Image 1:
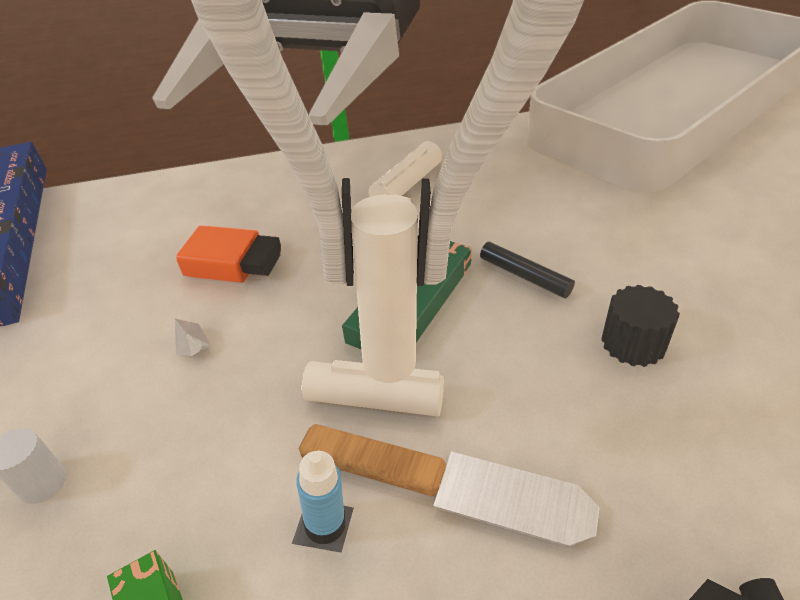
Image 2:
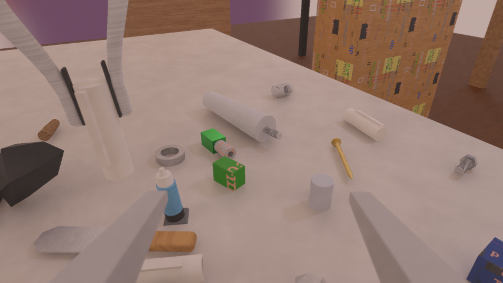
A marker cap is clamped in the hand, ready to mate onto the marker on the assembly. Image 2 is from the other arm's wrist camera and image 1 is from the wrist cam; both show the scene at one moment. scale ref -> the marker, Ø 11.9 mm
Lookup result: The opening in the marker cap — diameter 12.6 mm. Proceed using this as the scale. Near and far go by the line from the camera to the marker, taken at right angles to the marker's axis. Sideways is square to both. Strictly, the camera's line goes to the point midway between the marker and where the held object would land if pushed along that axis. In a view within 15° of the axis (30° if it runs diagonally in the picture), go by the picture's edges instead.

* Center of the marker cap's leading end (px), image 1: (389, 362)
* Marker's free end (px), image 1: (315, 457)
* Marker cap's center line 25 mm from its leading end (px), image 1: (387, 304)
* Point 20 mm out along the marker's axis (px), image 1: (310, 419)
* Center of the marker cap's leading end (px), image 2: (119, 172)
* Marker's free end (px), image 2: (161, 168)
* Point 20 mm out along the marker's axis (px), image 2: (154, 144)
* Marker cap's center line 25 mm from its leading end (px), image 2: (107, 136)
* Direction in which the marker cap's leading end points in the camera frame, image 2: [0.07, 0.87, 0.49]
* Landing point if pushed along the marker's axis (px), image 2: (128, 196)
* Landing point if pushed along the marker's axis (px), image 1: (388, 397)
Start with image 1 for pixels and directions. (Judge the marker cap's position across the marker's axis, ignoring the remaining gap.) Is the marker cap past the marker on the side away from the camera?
Yes
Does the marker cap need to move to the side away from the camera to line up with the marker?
No
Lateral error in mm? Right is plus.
23.7 mm
